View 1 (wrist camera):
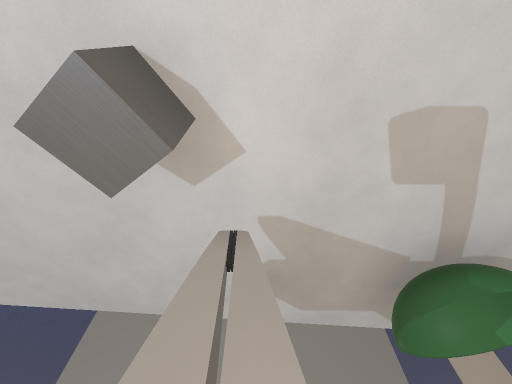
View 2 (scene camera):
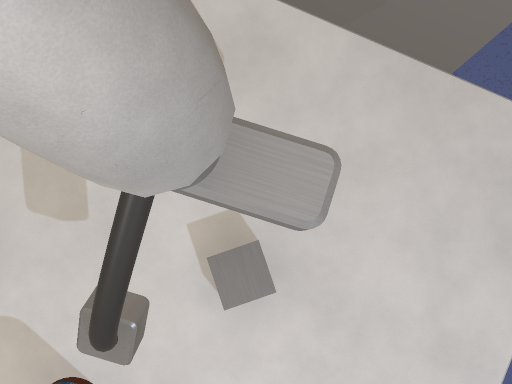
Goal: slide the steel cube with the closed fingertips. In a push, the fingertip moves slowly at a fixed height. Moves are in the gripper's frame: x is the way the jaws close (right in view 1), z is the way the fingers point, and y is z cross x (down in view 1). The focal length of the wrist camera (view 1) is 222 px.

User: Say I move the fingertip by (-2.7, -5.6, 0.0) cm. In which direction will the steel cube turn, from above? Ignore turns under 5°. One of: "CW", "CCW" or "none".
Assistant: CCW
